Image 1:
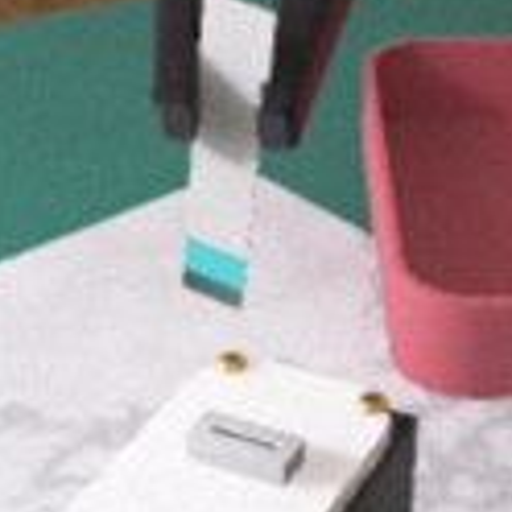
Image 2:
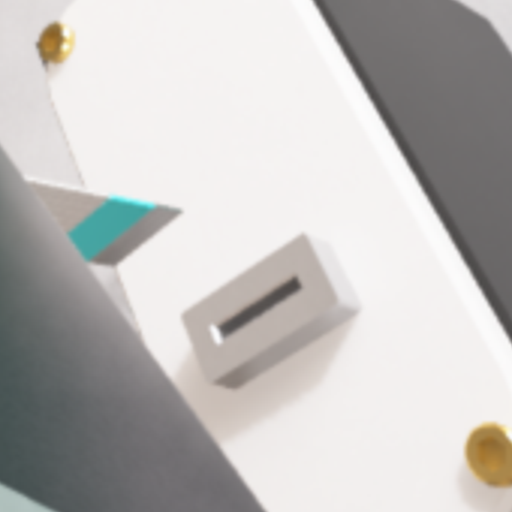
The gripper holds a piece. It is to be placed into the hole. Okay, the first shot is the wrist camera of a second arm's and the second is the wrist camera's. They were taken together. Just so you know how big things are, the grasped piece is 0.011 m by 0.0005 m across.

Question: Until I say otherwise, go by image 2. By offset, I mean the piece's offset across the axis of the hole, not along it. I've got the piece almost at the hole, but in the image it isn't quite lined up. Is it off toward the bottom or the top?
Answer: top

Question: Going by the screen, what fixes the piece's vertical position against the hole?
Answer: Bring it lower

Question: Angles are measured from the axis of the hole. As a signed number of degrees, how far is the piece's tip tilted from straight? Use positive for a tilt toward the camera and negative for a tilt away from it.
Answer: +6°

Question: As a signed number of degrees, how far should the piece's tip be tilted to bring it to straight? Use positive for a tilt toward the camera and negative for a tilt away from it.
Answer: -6°

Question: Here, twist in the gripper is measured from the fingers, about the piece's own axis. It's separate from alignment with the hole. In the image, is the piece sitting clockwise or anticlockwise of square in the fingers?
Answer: clockwise

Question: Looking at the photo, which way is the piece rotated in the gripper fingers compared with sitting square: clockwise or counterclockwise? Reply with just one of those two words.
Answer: clockwise

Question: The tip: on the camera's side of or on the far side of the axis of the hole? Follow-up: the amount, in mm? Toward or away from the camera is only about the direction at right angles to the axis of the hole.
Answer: camera's side, 3.8 mm

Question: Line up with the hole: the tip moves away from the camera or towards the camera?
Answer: away

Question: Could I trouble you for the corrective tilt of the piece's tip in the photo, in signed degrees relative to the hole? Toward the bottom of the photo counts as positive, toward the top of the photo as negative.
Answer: +6°

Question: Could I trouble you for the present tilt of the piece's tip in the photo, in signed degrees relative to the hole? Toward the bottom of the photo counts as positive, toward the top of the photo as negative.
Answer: -6°
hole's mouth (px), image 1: [244, 436]
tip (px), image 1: [211, 298]
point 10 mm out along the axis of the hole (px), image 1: [242, 389]
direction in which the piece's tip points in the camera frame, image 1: [-0.14, 0.71, 0.70]
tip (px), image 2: [147, 238]
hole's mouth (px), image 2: [256, 308]
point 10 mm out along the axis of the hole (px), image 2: [204, 291]
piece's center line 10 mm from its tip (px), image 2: [75, 224]
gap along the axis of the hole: 26.4 mm
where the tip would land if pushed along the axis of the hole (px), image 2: [291, 287]
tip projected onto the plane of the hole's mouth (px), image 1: [219, 427]
